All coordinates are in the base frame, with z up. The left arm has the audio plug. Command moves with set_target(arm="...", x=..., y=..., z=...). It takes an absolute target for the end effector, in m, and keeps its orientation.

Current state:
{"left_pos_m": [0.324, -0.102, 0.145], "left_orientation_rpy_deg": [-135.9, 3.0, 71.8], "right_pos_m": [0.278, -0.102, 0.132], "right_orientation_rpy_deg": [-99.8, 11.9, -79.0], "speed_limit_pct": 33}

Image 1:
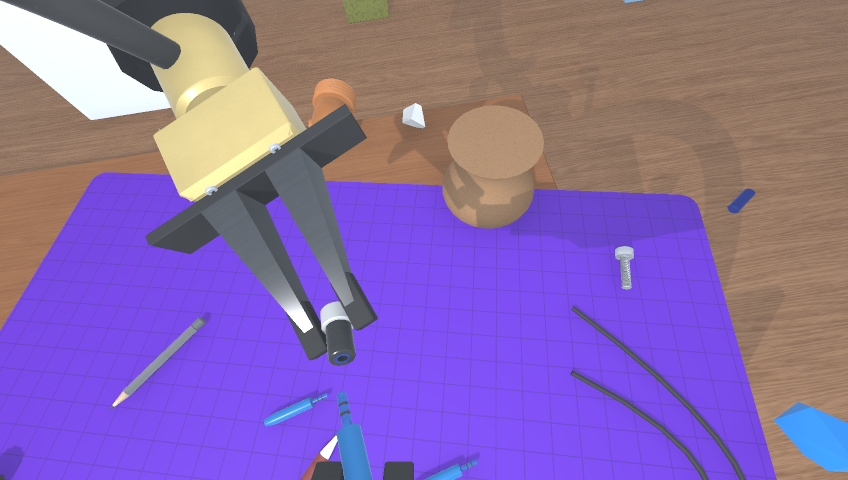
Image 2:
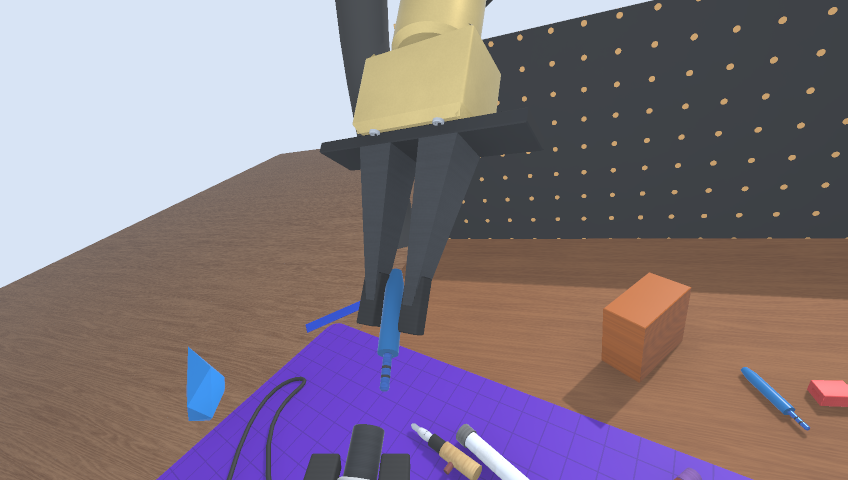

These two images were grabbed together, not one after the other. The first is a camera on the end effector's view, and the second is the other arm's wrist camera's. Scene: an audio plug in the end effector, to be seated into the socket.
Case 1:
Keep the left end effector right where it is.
set_target(arm="left", x=0.324, y=-0.102, z=0.145)
